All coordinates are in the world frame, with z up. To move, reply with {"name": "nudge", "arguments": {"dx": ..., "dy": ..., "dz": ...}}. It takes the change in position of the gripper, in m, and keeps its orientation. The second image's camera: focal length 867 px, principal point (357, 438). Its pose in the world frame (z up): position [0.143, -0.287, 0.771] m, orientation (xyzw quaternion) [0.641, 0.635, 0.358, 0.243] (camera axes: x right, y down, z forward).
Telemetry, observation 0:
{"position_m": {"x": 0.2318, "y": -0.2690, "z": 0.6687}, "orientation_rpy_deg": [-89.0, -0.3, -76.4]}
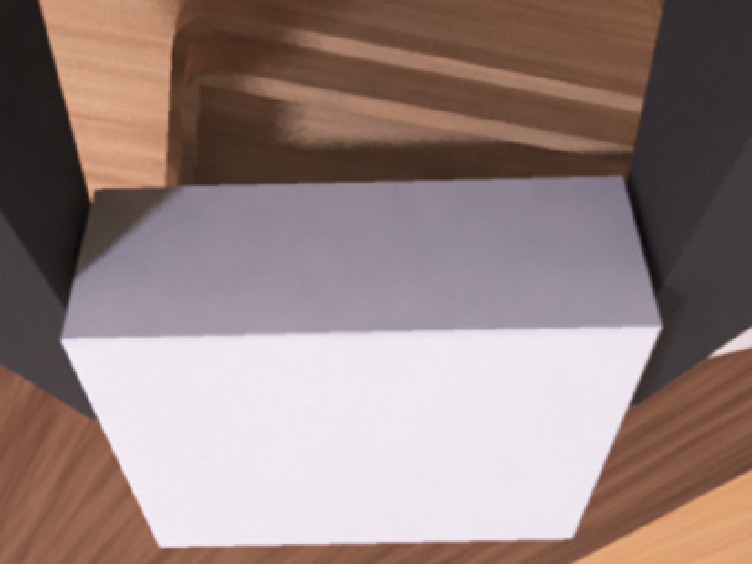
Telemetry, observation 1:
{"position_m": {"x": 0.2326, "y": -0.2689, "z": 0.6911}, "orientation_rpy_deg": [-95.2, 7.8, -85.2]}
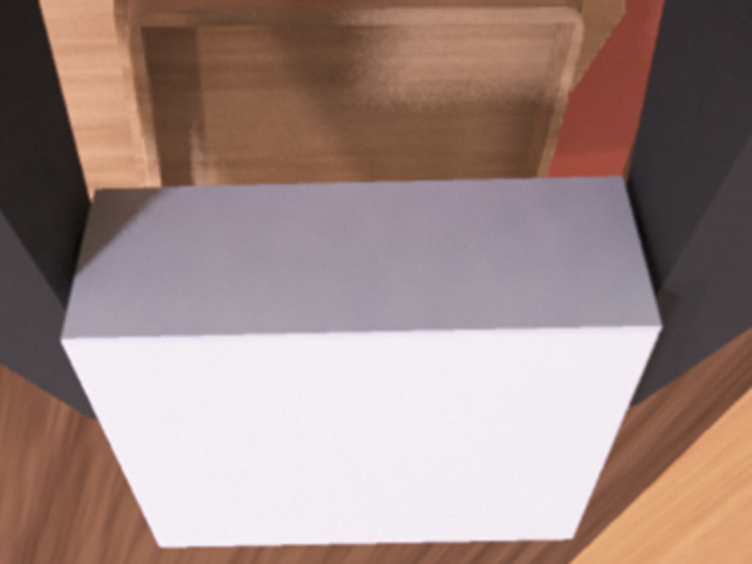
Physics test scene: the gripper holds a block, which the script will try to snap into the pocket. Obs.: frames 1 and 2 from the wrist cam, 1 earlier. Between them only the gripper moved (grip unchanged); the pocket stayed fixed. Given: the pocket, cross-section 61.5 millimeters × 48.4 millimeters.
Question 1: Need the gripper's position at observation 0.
{"x": 0.2318, "y": -0.2690, "z": 0.6687}

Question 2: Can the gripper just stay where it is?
{"name": "nudge", "arguments": {"dx": 0.0000, "dy": 0.0000, "dz": 0.0000}}
